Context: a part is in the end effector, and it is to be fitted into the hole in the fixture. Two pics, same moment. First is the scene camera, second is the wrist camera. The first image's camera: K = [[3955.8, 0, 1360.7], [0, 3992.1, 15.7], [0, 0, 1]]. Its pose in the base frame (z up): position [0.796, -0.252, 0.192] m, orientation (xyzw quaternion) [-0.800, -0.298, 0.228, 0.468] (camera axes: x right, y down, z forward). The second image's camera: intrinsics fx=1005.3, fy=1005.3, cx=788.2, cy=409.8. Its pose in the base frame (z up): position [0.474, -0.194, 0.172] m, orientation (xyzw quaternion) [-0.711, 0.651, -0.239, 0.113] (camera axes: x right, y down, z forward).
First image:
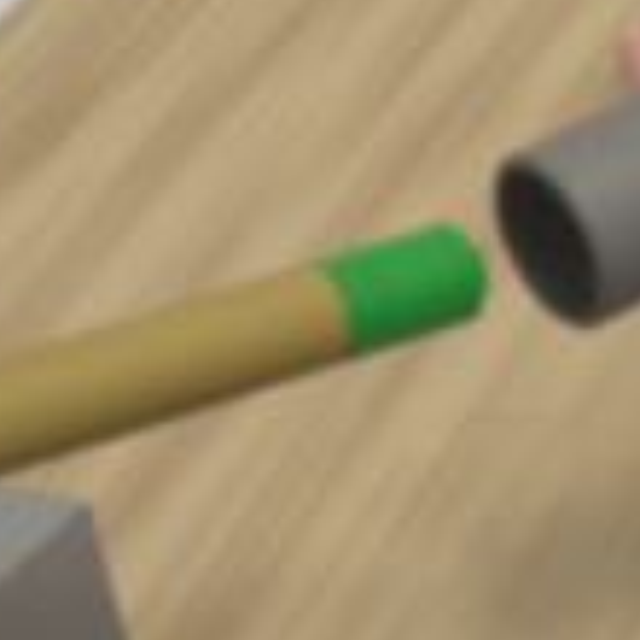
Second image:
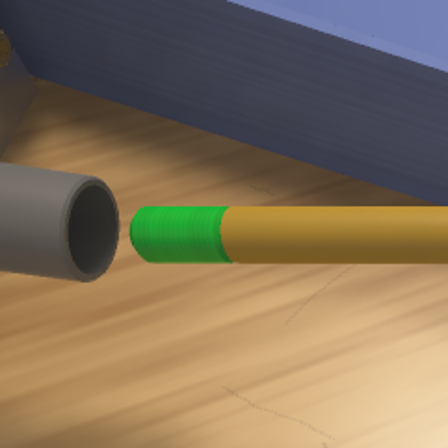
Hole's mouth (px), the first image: [547, 244]
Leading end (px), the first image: [464, 268]
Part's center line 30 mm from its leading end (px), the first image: [109, 382]
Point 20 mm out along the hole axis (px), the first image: [324, 359]
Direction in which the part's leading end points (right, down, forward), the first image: [0.67, -0.22, 0.71]
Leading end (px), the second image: [143, 234]
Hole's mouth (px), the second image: [93, 230]
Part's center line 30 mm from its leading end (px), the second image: [356, 234]
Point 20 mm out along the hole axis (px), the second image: [244, 251]
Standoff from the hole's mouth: 7 mm
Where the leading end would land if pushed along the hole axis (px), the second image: [88, 227]
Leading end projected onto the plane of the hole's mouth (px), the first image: [540, 229]
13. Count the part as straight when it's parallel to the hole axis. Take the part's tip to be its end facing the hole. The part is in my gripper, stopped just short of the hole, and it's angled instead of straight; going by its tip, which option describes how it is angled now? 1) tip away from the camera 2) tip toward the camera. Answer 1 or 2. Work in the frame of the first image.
1
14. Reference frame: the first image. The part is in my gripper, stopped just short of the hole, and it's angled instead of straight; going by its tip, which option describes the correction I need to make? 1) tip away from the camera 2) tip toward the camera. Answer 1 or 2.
2
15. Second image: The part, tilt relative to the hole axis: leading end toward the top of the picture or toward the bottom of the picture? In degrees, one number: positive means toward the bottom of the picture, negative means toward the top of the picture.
+8
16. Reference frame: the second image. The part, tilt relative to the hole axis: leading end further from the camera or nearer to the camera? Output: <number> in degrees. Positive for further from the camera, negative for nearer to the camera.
+8
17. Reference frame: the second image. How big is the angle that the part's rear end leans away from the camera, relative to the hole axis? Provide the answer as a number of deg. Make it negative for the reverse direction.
-8
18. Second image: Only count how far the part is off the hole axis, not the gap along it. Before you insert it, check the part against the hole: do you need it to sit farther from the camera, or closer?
Farther
